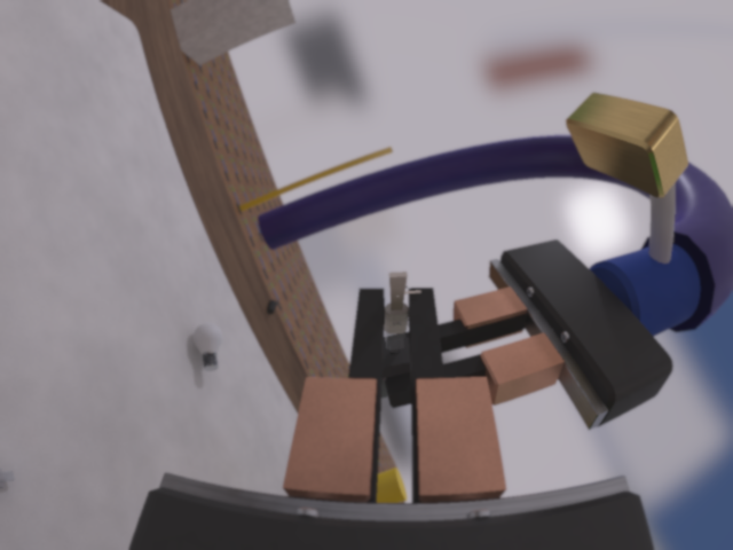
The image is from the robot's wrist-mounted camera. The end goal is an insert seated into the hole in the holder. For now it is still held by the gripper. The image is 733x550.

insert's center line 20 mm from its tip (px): (395, 324)
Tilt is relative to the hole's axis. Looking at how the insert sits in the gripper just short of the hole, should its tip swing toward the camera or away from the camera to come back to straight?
Its tip should swing 11° toward the camera.
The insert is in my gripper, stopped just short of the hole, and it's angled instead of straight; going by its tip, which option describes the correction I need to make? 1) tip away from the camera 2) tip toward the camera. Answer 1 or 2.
2
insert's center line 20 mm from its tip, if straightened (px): (394, 316)
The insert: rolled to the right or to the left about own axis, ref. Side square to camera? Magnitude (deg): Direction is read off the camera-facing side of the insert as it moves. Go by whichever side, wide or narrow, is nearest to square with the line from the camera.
Hard to tell from this view: somewhere between 12 degrees left and 32 degrees right. I'd look again from closer, or from another side.
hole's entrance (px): (394, 351)
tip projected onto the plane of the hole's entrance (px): (394, 351)
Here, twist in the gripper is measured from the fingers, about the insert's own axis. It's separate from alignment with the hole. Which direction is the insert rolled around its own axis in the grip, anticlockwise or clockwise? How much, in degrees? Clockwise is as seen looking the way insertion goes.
Hard to tell from this view: somewhere between 0 degrees and 45 degrees anticlockwise. I'd look again from closer, or from another side.
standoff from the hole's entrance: 0.3 mm
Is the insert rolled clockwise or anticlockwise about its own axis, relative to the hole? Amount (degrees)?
Hard to tell from this view: probably between 34 degrees clockwise and 11 degrees anticlockwise. A closer look or another angle would help.
